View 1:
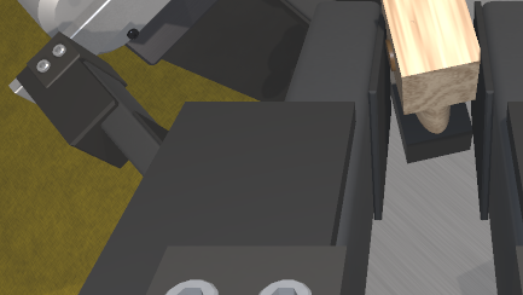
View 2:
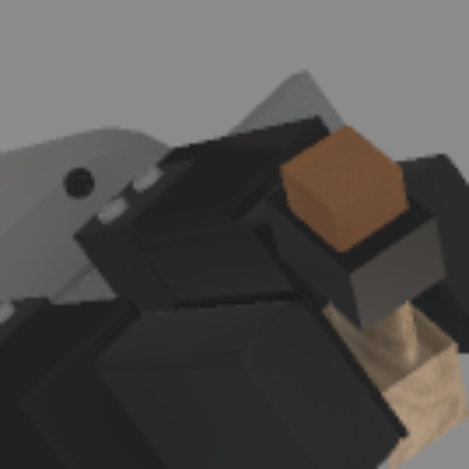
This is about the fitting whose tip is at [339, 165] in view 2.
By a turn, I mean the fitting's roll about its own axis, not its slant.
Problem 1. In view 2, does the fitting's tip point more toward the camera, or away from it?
toward
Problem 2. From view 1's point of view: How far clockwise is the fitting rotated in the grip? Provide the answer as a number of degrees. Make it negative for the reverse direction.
-14
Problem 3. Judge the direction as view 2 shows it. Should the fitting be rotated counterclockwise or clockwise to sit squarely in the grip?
counterclockwise
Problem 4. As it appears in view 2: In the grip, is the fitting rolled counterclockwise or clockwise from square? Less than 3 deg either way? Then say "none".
clockwise
